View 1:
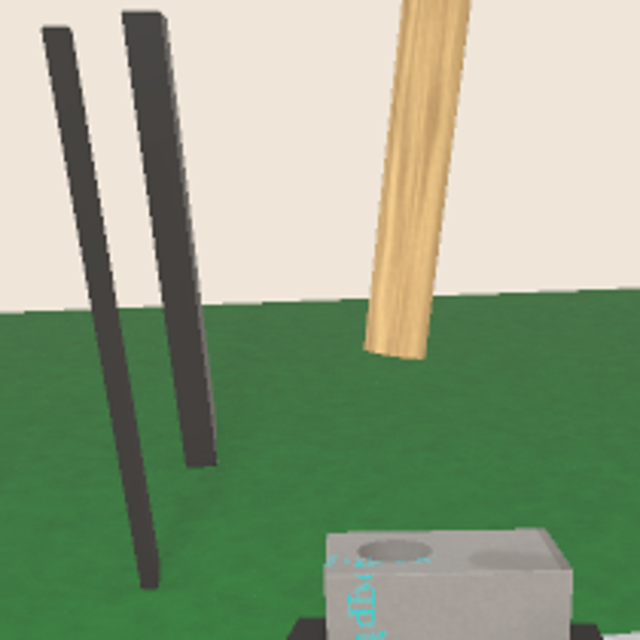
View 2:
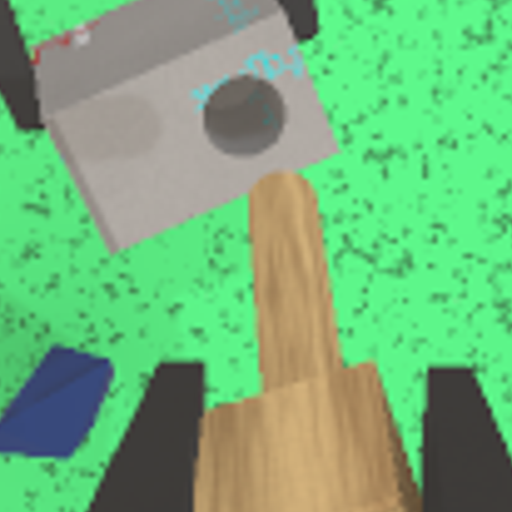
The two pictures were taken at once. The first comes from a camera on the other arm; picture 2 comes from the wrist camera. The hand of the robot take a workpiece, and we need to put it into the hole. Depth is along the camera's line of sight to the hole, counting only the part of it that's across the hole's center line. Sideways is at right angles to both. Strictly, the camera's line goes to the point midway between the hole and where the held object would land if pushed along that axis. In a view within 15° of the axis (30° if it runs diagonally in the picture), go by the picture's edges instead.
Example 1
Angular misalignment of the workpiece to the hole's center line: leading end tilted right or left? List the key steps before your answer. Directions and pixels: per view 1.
Leading end at (394,353)
30 mm back along its center line: (429,64)
If it were straight, that would be at (390,59)
The difference has a component of 38.9 px right
At about 9.36 px/mm, that's 38.9 / 9.36 = 4.2 mm
Its back end leans asin(4.2 / 30) = 8° that way, so its leading end points left
Answer: left
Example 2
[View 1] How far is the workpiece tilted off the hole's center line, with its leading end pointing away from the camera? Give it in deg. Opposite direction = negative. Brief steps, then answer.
If it were straight, the workpiece would be seen about 84° from end-on
It's seen about 85° from end-on
Its back end leans 85 - 84 = 1° away from the camera, so its leading end points toward the camera
Answer: -1
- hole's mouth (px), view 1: (395,550)
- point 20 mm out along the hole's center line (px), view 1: (392,388)
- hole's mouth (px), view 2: (244,116)
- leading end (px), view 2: (282,203)
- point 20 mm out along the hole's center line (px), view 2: (273,176)
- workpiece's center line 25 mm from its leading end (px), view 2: (295,321)
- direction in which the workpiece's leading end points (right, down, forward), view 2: [-0.06, -0.56, 0.82]
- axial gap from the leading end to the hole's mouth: 23.8 mm
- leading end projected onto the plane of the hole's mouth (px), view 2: (246,129)
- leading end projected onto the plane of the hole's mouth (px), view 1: (397,547)
